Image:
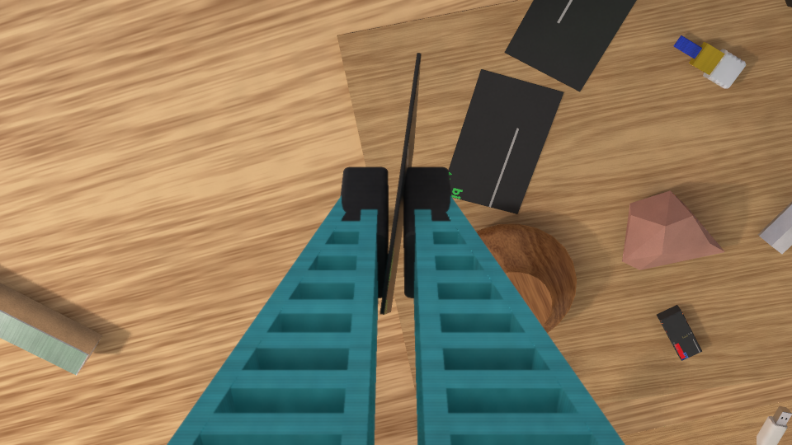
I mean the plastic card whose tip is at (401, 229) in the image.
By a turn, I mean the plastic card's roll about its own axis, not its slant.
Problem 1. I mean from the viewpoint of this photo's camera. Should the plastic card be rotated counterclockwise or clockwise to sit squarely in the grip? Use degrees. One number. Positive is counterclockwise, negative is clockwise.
+8
